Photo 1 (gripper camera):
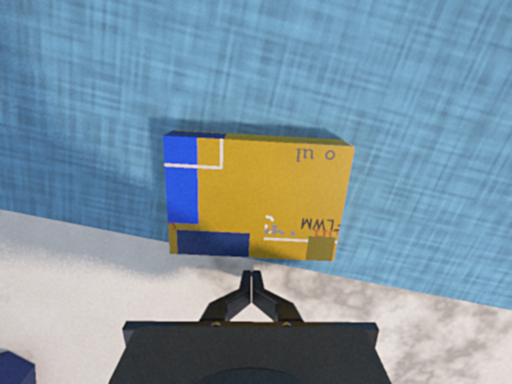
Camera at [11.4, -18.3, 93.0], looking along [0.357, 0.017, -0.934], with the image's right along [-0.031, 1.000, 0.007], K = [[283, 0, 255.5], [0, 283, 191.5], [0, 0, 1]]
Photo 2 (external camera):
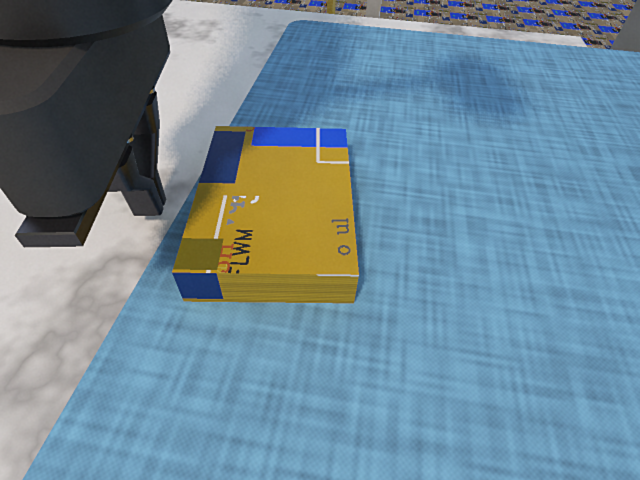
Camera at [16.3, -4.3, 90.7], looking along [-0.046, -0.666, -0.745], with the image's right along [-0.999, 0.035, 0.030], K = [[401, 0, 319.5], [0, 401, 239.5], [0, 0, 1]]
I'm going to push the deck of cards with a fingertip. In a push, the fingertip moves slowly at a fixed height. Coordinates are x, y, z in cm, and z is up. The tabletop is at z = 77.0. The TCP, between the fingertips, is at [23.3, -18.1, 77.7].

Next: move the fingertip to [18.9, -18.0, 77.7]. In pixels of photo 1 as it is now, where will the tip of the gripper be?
[254, 218]

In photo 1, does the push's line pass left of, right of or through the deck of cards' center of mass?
Through it

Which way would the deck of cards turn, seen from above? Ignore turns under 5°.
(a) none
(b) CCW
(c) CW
a

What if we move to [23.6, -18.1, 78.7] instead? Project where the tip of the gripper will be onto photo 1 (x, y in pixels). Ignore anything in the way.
[251, 293]

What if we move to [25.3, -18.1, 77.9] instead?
[251, 305]

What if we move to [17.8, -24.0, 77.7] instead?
[152, 198]
